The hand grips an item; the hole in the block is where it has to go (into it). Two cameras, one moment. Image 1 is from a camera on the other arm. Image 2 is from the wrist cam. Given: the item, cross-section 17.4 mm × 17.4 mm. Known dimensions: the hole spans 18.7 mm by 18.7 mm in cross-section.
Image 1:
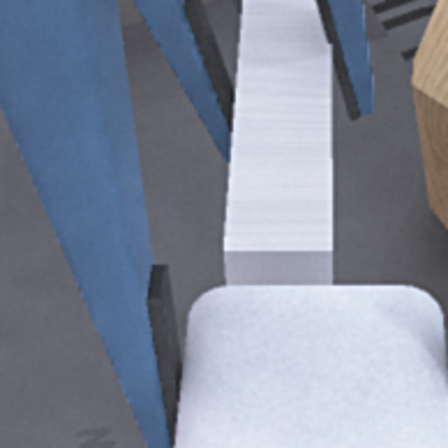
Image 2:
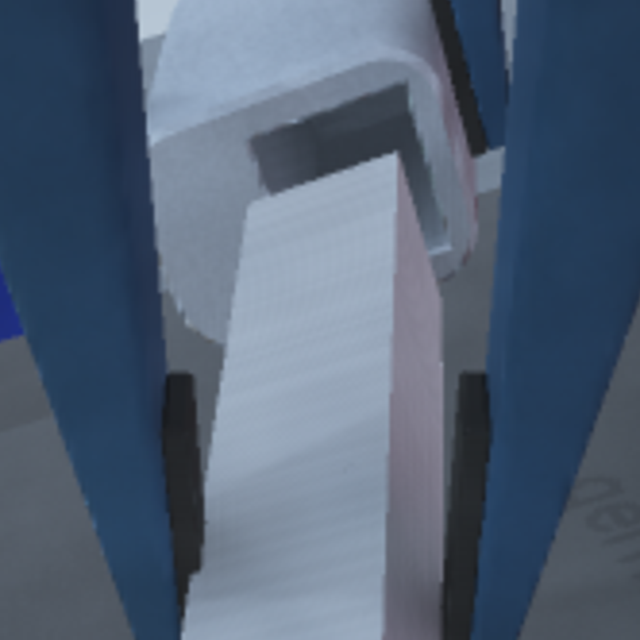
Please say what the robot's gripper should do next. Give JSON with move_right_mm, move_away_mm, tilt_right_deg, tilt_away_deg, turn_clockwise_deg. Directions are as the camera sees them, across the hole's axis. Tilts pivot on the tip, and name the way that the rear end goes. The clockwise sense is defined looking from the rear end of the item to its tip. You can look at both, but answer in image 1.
{"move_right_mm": 0.1, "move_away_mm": -0.1, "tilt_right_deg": 0, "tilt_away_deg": 0, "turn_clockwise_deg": 0}

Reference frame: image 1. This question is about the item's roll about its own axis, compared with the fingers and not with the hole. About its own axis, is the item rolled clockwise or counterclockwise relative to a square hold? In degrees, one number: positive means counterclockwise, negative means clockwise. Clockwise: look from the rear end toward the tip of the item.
19
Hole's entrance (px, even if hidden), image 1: [277, 357]
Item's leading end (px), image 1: [279, 297]
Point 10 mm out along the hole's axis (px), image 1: [279, 315]
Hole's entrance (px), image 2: [350, 194]
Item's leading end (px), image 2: [347, 254]
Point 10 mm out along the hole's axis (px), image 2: [347, 234]
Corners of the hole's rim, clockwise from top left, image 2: [248, 141], [403, 85], [448, 246], [303, 293]
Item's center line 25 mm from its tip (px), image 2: [339, 369]
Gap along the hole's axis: 14.5 mm
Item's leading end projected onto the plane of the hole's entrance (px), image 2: [351, 195]
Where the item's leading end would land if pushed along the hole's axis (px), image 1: [277, 358]
